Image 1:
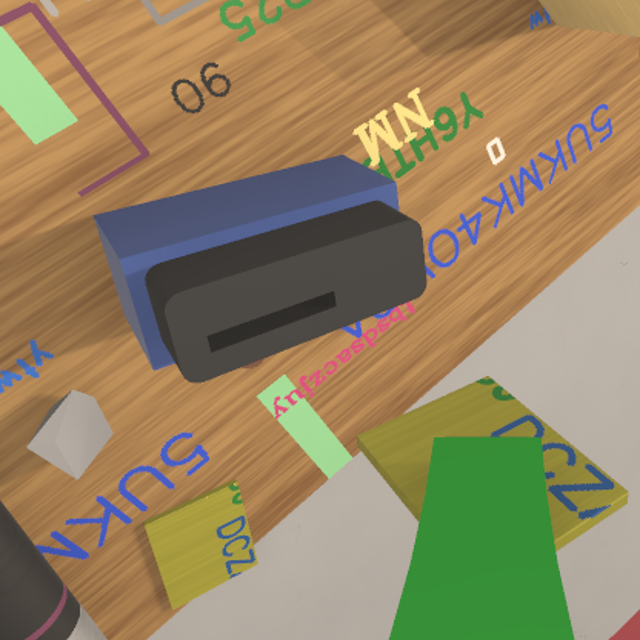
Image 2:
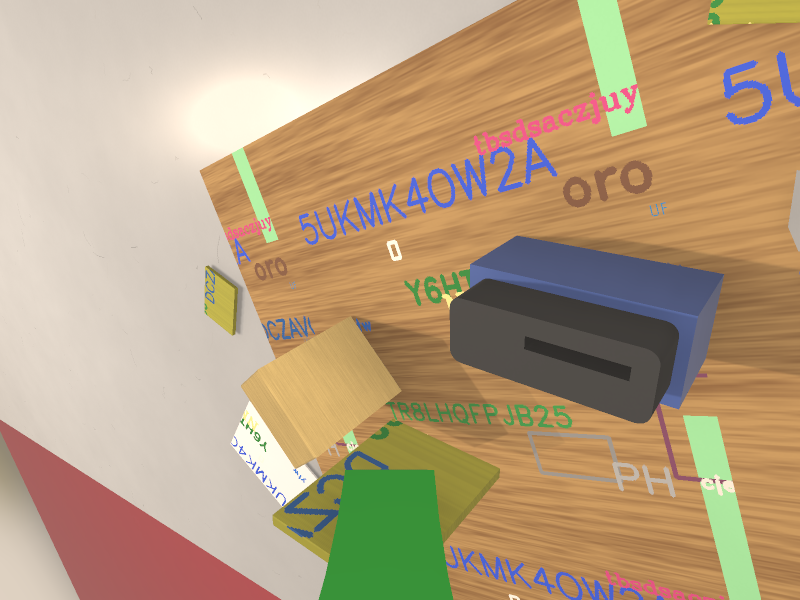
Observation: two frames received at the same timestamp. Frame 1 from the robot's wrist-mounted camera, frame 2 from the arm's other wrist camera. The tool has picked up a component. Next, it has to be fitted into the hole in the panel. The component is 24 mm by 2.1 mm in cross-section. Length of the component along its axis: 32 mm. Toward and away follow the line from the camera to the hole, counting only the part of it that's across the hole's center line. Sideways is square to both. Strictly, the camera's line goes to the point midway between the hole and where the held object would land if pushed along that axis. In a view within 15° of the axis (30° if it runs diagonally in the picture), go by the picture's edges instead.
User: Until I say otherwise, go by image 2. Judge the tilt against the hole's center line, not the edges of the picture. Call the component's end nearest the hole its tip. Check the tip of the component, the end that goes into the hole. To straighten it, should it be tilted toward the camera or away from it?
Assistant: Toward the camera
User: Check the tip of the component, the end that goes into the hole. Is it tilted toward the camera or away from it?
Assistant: Away from it
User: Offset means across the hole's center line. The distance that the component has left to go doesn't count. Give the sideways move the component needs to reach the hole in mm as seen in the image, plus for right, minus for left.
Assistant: +6.8 mm
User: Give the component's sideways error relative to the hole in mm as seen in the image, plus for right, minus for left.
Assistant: -6.8 mm
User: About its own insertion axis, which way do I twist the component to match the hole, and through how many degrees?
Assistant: Counterclockwise, through 1.7 degrees.
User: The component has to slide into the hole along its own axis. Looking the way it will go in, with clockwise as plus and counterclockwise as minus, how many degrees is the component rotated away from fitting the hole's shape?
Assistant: +1.7°
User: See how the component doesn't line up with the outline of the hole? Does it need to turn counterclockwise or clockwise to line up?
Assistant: counterclockwise
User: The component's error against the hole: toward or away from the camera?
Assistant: Away
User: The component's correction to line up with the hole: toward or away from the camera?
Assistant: Toward
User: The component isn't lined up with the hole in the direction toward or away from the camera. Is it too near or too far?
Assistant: Too far
